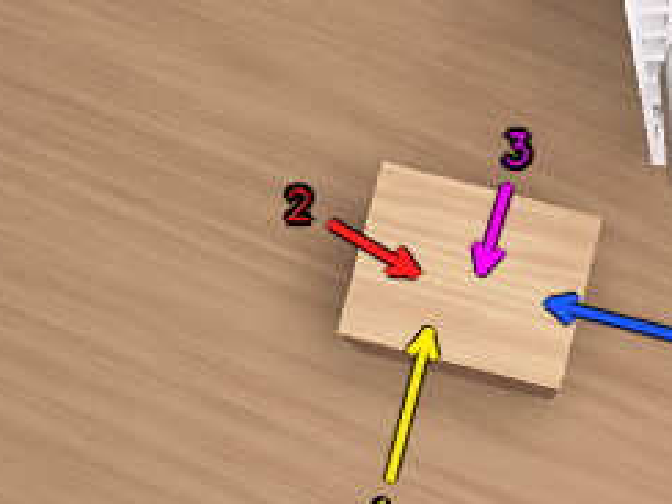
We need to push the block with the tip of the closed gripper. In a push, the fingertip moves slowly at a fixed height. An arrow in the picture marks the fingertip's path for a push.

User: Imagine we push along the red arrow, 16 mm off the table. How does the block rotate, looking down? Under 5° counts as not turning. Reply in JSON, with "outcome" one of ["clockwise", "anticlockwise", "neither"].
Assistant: {"outcome": "neither"}
